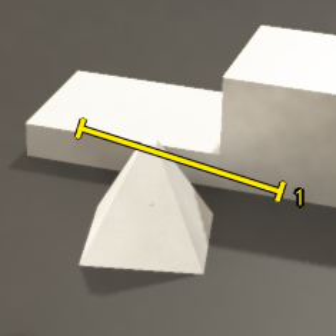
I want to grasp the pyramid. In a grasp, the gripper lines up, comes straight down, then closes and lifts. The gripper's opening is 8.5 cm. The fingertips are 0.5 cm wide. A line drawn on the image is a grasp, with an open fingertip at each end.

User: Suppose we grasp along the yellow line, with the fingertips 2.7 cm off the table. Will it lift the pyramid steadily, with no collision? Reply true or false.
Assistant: false
